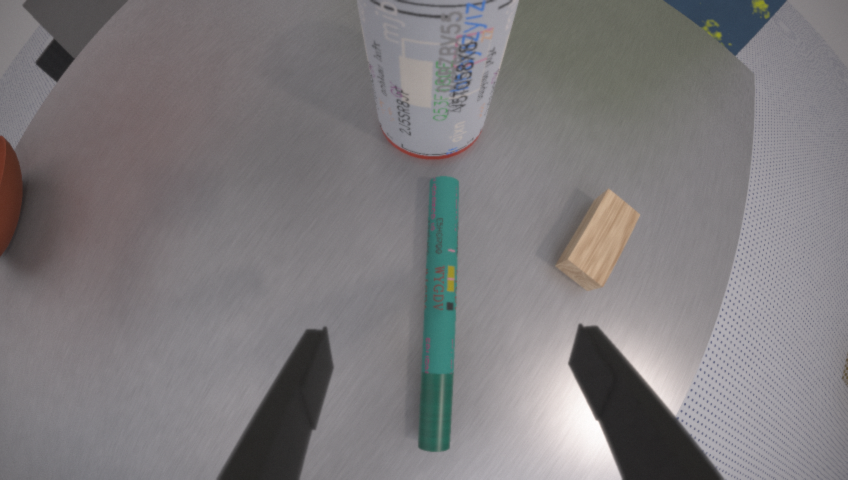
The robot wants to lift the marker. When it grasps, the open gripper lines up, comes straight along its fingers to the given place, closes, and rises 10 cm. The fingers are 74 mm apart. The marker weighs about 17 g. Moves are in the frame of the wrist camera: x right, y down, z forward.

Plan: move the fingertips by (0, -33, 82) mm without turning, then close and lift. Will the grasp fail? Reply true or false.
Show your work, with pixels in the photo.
Open fingertips: (370, 238) and (512, 239)
Their height above the table: 10 mm
Way in: clear.
The fingers overlap it by 12 mm from their tips.
Width at the pads: 15 mm
Once gripped, the pads press on it head-on.
Weight: about 17 g
Center of mass: (440, 313)
The pads can hold that.
Answer: false
